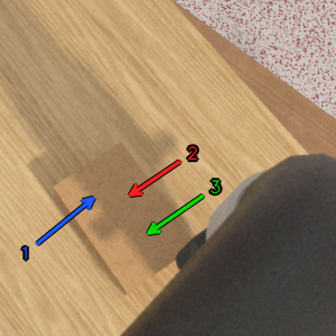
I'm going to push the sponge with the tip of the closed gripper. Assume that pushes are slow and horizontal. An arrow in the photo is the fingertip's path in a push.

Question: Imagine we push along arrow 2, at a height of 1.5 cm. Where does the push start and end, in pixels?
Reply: From (179, 161) to (130, 194)

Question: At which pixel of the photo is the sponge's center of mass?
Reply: (122, 219)

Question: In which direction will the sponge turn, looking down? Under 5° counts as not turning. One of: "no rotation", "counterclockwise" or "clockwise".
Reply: counterclockwise
